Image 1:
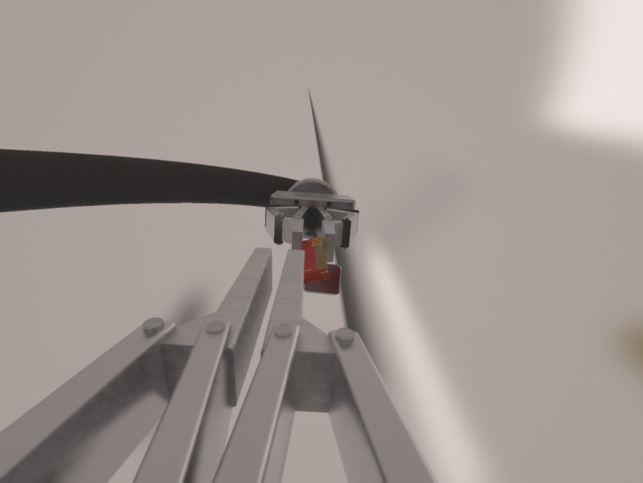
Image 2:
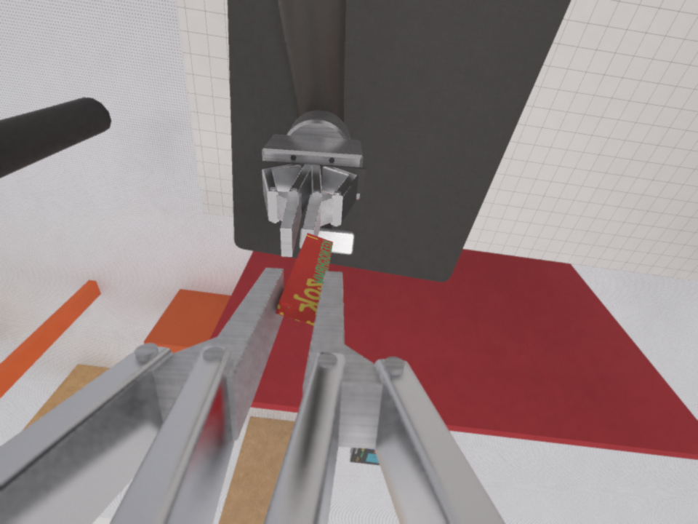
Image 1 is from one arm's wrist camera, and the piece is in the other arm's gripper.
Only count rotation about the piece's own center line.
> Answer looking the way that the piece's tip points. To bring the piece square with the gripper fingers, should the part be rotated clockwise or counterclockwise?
counterclockwise
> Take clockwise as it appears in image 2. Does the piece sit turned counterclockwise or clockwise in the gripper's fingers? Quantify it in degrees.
clockwise, 17 degrees
